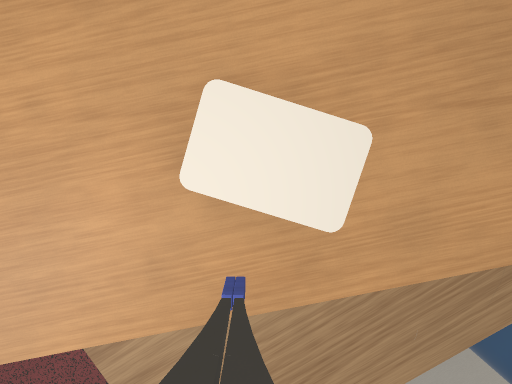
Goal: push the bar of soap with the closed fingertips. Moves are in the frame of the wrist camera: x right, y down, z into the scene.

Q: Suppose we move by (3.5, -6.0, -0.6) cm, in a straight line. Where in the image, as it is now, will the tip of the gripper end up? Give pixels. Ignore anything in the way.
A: (301, 172)

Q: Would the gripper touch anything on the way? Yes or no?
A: Yes
